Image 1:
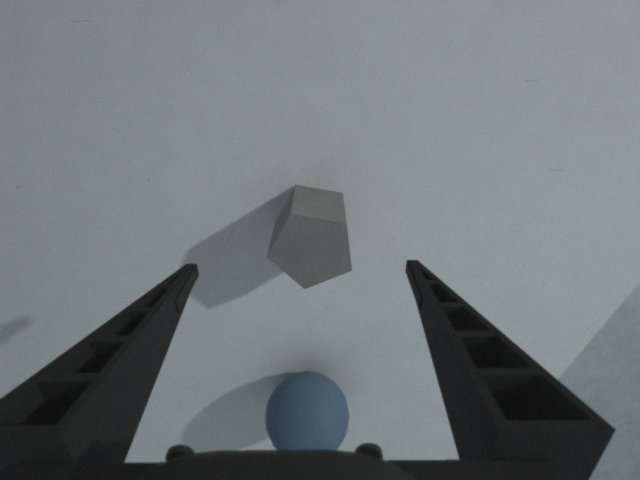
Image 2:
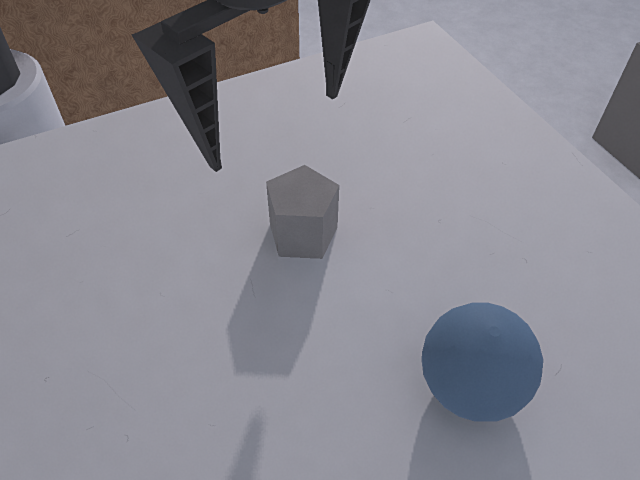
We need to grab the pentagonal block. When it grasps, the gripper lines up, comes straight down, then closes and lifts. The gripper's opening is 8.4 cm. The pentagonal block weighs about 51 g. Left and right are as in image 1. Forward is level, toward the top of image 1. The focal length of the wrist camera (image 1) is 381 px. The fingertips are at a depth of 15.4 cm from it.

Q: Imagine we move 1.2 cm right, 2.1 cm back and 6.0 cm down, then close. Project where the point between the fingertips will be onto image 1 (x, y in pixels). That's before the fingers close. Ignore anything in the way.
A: (329, 242)

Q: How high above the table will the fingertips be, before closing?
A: 2.2 cm

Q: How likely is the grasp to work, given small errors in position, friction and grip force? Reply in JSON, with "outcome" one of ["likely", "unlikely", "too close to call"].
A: {"outcome": "likely"}
